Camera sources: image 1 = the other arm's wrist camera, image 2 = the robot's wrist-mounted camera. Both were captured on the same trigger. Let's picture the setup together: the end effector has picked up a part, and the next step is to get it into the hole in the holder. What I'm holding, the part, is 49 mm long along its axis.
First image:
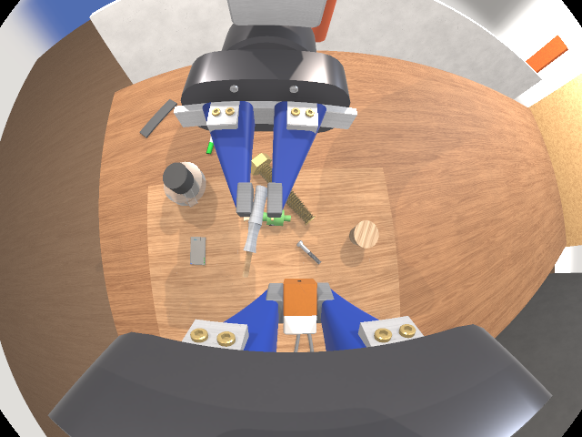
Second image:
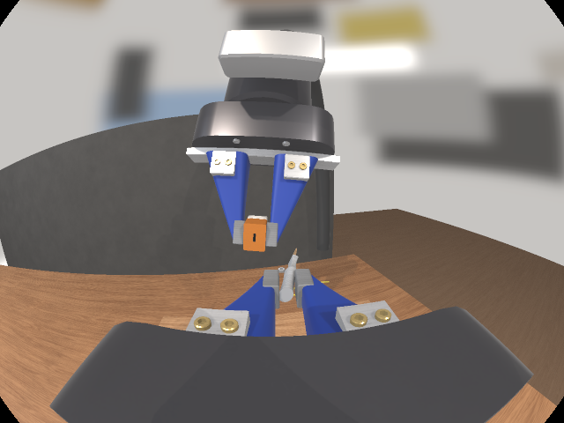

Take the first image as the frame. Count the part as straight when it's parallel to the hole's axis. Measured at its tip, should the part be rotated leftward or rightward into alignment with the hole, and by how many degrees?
Rightward, 9.8°

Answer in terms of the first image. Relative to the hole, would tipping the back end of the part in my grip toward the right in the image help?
No

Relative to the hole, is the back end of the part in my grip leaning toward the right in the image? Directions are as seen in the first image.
Yes

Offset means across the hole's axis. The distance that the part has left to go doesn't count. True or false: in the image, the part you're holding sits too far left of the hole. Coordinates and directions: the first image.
True

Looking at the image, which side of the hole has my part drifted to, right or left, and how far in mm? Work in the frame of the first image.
Left, 27.2 mm

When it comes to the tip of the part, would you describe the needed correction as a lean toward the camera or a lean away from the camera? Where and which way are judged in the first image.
Away

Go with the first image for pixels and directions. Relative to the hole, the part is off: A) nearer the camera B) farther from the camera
B

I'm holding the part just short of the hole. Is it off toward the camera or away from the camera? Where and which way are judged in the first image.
It's off away from the camera.

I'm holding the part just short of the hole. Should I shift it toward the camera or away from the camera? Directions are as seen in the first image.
I should shift it toward the camera.
